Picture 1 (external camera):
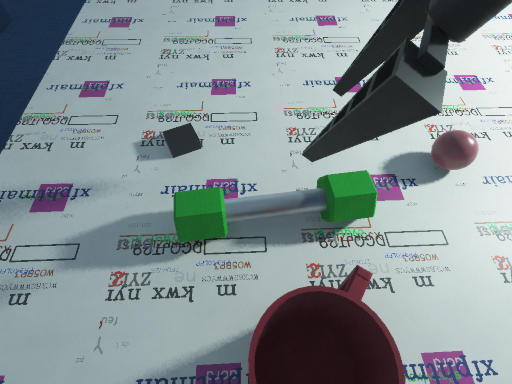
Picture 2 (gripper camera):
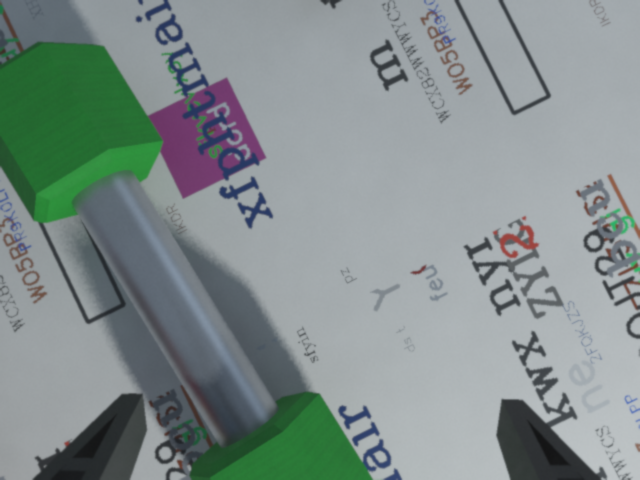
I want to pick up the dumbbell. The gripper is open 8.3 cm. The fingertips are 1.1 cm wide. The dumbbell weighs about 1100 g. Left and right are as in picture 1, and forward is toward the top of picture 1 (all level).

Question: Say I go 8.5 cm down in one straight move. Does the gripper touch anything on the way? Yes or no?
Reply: Yes
